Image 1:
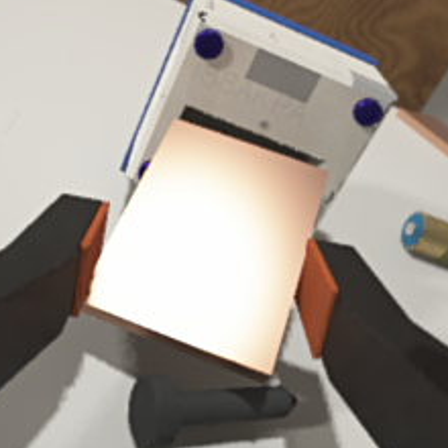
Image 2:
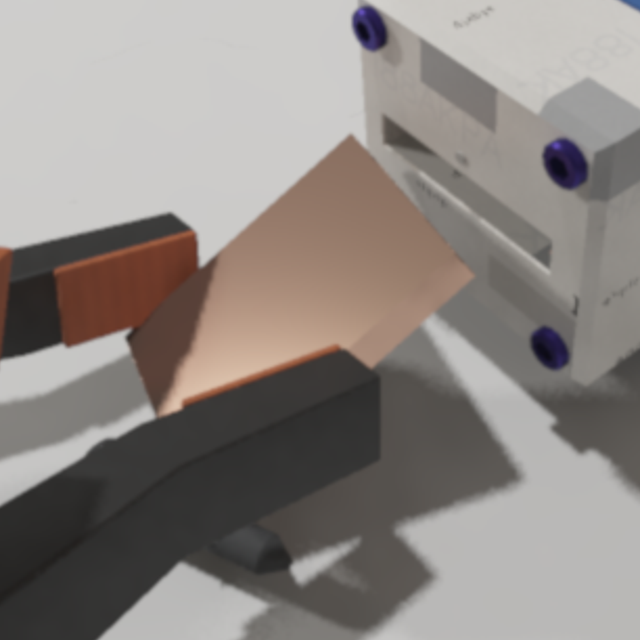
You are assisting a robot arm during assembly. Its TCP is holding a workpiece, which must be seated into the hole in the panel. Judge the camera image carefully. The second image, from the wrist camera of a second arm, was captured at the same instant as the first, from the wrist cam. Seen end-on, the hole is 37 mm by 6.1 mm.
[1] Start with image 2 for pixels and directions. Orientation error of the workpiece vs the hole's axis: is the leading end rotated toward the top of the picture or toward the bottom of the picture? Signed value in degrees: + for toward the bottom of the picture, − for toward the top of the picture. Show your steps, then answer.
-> Leading end at [408, 198]
30 mm back along its center line: [254, 336]
If it were straight, that would be at [234, 297]
The difference has a component of 45.2 px toward the bottom of the picture
At about 7.21 px/mm, that's 45.2 / 7.21 = 6.3 mm
Its rear end leans asin(6.3 / 30) = 12° that way, so its leading end points toward the top of the picture
Final answer: -12

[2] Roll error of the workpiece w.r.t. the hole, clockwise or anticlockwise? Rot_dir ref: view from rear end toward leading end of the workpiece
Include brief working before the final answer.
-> Across its leading end, its midline runs from [398, 187] to [418, 209]
Matched to the hole, that would run from [400, 189] to [416, 207]
So it's rolled about 13° anticlockwise
Final answer: Anticlockwise

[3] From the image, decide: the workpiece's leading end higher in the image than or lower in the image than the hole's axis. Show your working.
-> Leading end at [408, 198], hole at [461, 189]
Gap along the axis ≈ 8.2 mm
Pushed straight in, it lands at [451, 174]
Its miss has a component of 17.7 px toward the top of the picture
Scale that way ≈ 6.8 px/mm
Offset = 17.7 / 6.8 = 2.6 mm
Final answer: Higher

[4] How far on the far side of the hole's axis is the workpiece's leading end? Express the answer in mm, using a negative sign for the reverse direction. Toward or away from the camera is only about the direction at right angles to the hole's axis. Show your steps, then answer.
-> Image 2: leading end at [408, 198], hole at [461, 189]
Image 1: leading end at [248, 151], hole at [252, 145]
Let g be the gap along the axis, d the offset away from image 2's camera, and s the offset downward in image 2
s ≈ -2.6 mm
In image 2 it looks 7.2 mm out along the axis: 0.87 g + 0.5 d = 7.2
In image 1 it looks -1.0 mm across the axis (right is positive): -0.96 d + 0.29 s = -1.0
Solving: g = 8.1 mm, d = 0.3 mm
Final answer: 0.3

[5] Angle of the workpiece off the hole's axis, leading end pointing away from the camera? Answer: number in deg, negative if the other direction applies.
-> -28

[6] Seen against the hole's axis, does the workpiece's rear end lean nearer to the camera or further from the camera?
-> Further

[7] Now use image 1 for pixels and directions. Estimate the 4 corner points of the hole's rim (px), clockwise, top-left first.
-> [186, 105], [326, 162], [314, 182], [176, 127]

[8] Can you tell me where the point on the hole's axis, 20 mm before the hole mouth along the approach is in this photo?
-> [257, 185]

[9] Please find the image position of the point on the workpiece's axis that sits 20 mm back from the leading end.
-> [220, 221]

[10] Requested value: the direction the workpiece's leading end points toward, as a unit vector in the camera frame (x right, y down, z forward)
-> [0.34, -0.73, 0.59]

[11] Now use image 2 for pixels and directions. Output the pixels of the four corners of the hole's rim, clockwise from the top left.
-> [382, 114], [550, 240], [548, 272], [384, 144]

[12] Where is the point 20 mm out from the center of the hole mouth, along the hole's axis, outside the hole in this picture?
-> [353, 251]

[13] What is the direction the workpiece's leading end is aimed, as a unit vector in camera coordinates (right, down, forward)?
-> [0.75, -0.67, -0.02]

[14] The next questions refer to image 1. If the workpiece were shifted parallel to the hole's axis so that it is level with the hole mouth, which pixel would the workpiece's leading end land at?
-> [247, 136]

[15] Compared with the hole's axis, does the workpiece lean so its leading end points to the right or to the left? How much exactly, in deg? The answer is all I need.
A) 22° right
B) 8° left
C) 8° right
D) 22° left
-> A
